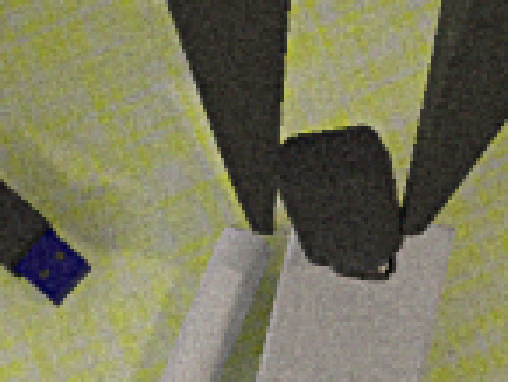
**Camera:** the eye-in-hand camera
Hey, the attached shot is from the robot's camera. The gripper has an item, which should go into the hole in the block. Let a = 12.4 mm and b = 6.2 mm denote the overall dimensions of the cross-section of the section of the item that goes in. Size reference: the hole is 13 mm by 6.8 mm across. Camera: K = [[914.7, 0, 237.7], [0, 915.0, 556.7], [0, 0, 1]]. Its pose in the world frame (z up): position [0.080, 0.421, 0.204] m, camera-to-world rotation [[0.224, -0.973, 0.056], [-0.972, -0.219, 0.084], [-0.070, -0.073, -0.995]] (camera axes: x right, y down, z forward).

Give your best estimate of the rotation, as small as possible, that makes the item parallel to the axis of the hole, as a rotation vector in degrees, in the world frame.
[12, 0, 0]
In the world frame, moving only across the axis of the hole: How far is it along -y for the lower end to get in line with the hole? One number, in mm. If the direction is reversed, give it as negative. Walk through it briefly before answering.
Move right ≈ 0.8 mm, along [0.06, -1.00, 0.00]
Move to the far side ≈ -0.1 mm, along [1.00, 0.06, 0.00]
y: 0.8 × -1.0 + -0.1 × 0.06 = -0.8 mm
Answer: 0.8
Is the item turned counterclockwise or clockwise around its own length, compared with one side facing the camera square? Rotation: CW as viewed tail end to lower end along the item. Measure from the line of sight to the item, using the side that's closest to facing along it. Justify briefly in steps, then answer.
Across its lower end, its midline runs from (328, 260) to (389, 254)
Square to the camera, that would run from (329, 268) to (388, 246)
So it's rolled about 15° clockwise
Answer: clockwise
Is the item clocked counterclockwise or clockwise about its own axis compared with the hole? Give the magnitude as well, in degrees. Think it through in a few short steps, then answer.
Across its lower end, its midline runs from (328, 260) to (389, 254)
Matched to the hole, that would run from (329, 254) to (389, 260)
So it's rolled about 13° counterclockwise
Answer: 13 degrees counterclockwise
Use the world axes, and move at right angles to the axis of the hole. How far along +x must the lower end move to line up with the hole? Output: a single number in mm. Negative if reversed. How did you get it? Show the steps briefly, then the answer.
Move right ≈ 0.8 mm, along [0.06, -1.00, 0.00]
Move to the far side ≈ -0.1 mm, along [1.00, 0.06, 0.00]
x: 0.8 × 0.06 + -0.1 × 1.0 = -0.1 mm
Answer: -0.1
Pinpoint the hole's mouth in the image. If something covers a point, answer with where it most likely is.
(362, 260)
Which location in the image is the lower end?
(359, 257)
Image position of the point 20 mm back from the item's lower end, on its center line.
(344, 208)
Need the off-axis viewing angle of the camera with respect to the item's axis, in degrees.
26
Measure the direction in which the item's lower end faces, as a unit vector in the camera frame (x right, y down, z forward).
[0.26, 0.12, 0.96]
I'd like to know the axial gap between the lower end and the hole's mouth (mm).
1.3
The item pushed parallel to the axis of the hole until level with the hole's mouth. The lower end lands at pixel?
(358, 260)
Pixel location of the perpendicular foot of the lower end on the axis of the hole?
(362, 258)
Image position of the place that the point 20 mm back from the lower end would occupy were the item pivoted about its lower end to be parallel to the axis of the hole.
(365, 212)
